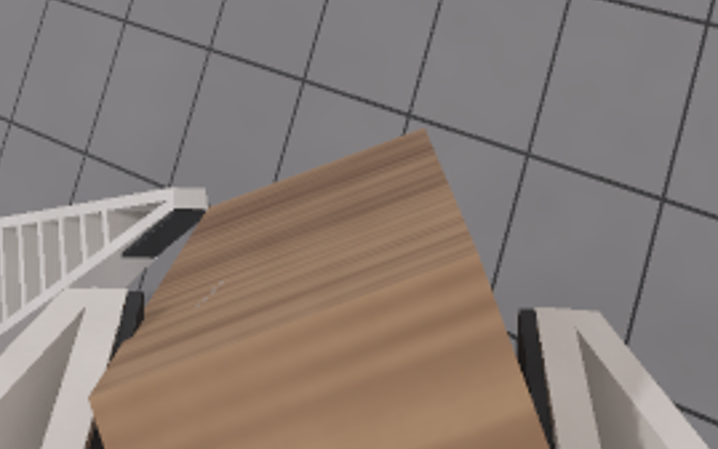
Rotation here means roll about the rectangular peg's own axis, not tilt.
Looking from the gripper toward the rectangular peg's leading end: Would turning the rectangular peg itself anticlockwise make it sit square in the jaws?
No
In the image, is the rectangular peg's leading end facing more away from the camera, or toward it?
Away
